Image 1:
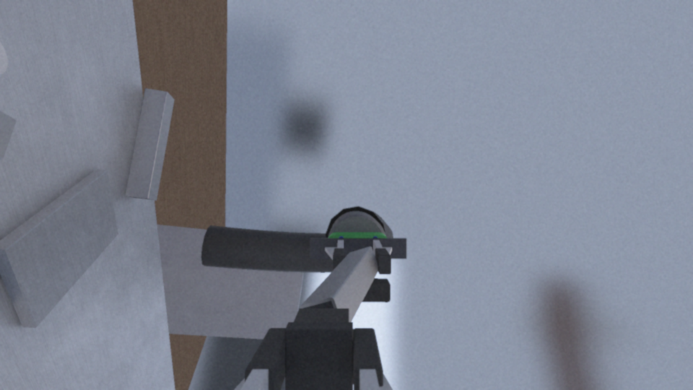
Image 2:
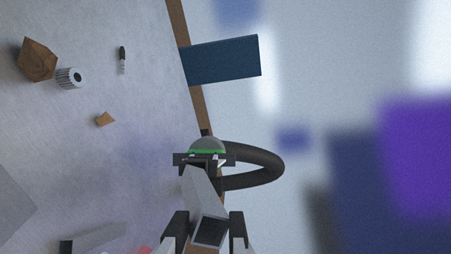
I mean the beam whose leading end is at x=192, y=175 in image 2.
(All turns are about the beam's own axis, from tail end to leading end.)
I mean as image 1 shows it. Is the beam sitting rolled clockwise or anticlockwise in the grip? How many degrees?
anticlockwise, 20.7°
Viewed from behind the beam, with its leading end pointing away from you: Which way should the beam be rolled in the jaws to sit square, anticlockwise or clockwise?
anticlockwise
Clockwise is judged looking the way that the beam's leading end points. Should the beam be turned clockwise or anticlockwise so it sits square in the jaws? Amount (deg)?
anticlockwise, 20.7°
